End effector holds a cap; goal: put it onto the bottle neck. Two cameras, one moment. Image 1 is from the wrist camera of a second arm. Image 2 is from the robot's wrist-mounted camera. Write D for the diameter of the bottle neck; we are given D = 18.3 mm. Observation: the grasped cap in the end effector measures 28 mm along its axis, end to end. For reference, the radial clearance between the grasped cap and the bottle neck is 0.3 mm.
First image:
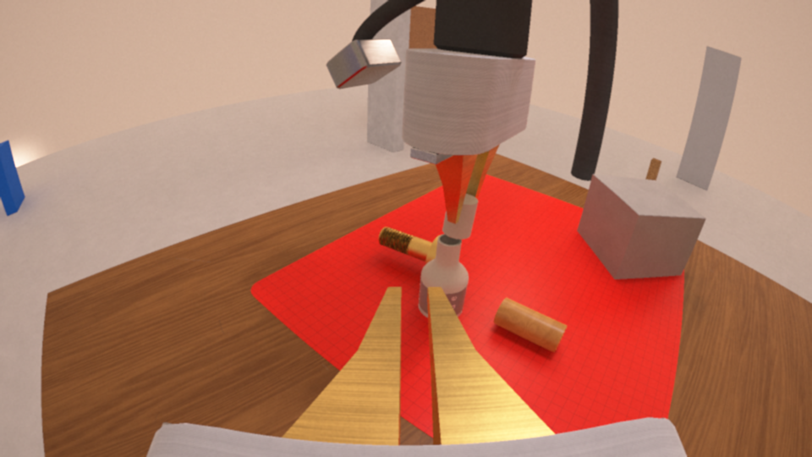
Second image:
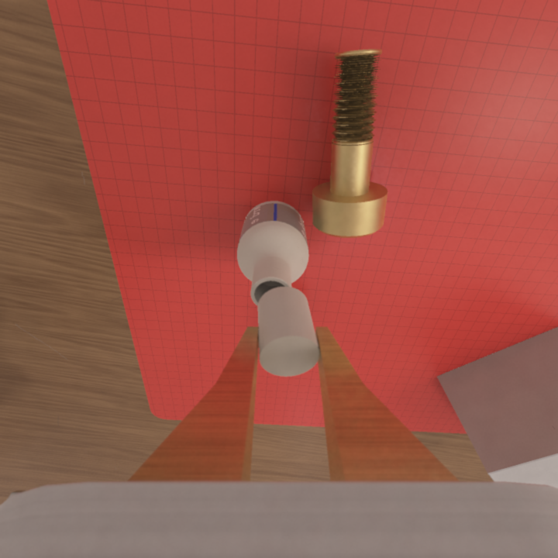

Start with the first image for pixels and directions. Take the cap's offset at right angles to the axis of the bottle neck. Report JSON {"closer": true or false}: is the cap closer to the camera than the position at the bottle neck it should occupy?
{"closer": false}

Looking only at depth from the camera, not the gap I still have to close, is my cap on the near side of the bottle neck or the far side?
It's on the far side.

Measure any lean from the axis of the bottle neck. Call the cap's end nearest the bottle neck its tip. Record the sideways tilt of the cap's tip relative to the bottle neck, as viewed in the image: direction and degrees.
Left, 3.7°

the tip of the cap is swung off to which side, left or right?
left

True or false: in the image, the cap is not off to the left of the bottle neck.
True

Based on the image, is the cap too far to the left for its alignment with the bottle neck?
No

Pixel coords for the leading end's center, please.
[456, 232]

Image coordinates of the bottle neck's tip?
[449, 239]

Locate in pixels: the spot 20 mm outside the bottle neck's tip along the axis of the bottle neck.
[452, 216]

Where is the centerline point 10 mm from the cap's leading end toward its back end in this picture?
[458, 220]

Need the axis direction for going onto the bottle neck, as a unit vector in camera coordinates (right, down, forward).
[-0.05, 0.86, 0.51]

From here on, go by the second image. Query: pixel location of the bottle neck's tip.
[271, 294]

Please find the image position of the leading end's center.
[282, 306]

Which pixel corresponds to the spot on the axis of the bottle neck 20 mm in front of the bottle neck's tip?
[270, 325]

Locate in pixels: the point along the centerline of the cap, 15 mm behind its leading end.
[286, 331]

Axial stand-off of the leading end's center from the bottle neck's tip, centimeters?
0.5 cm

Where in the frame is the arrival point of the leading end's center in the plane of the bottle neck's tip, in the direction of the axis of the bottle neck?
[282, 299]

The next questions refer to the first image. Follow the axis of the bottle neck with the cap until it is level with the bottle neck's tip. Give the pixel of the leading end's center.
[455, 237]
